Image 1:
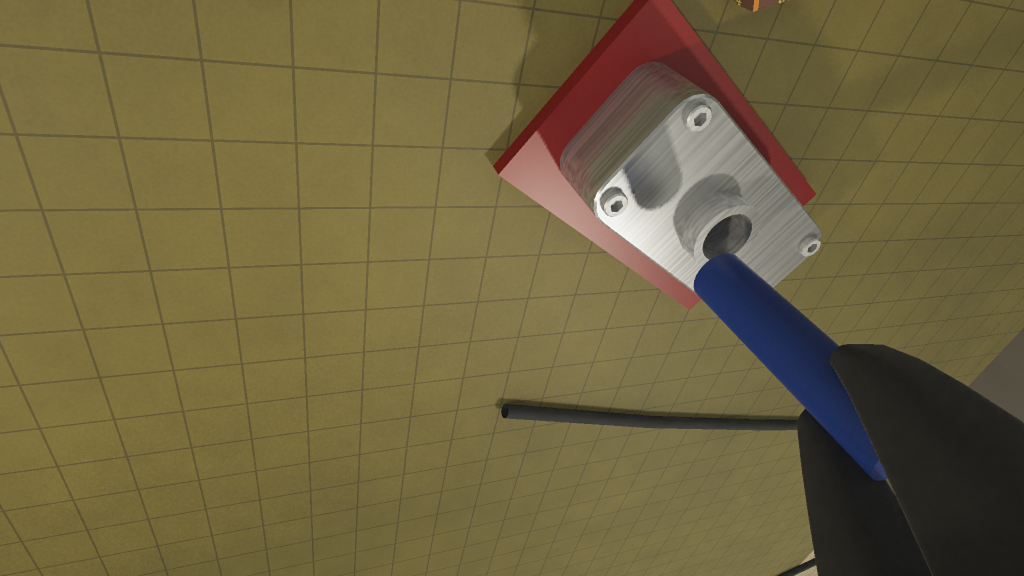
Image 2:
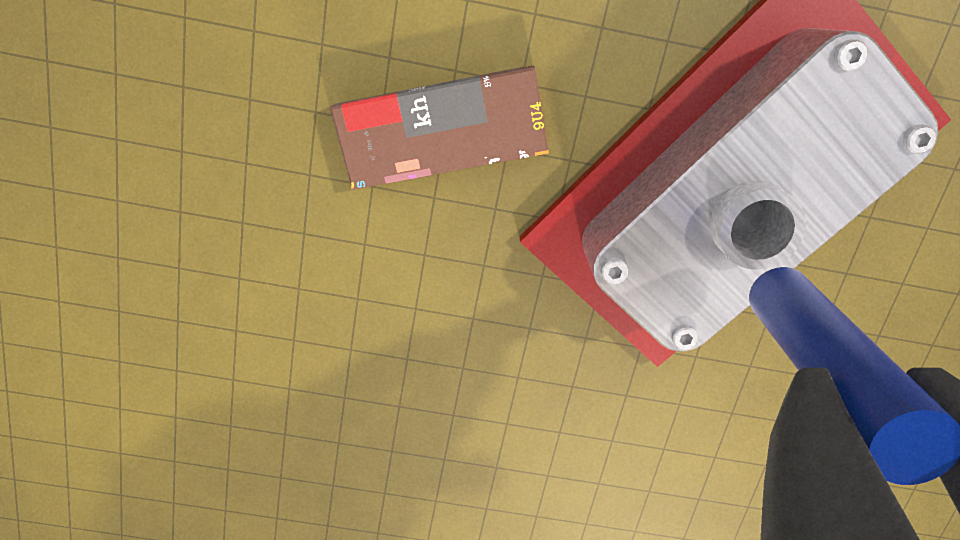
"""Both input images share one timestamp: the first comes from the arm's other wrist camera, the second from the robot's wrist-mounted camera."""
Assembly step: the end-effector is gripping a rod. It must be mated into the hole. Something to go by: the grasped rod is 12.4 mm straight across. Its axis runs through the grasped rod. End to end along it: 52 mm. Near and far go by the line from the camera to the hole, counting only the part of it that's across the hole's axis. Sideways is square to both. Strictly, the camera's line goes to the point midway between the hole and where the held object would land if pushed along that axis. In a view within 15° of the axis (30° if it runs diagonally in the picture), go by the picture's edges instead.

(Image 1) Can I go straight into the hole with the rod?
No. Shift the rod 7.8 mm toward the top of the picture and 6.8 mm to the far side. Then guide it straight in.
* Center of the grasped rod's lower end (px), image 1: (717, 275)
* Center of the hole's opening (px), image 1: (727, 238)
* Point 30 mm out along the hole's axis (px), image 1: (811, 317)
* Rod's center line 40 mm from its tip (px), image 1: (849, 403)
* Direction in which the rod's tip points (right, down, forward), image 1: [-0.32, -0.58, 0.75]
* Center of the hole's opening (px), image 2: (762, 230)
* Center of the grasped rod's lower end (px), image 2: (779, 294)
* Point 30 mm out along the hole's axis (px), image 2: (828, 284)
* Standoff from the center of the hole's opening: 11.3 mm
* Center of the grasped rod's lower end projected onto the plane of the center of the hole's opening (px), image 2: (758, 274)
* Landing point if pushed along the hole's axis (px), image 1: (690, 248)
